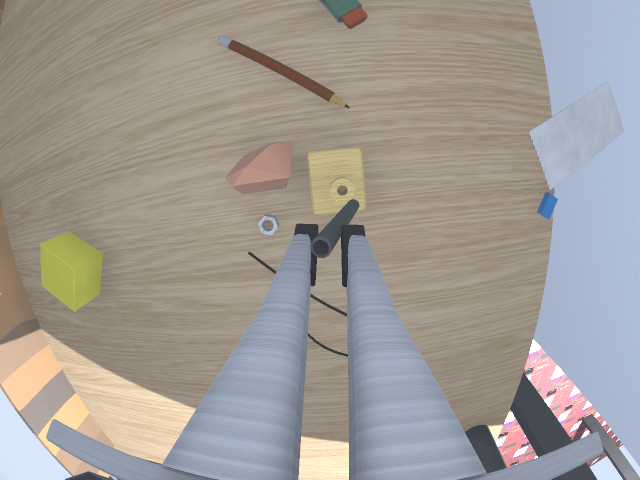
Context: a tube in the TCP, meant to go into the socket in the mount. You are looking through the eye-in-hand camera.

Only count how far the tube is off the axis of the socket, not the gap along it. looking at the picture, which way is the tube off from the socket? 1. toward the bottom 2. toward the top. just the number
1
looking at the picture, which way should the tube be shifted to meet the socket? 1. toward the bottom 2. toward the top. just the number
2
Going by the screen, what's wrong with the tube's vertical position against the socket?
It's low
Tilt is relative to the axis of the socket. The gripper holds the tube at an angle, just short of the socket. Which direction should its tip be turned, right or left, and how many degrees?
Left, 12 degrees
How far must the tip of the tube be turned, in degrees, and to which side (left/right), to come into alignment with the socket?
12 degrees, left
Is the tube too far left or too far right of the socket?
right
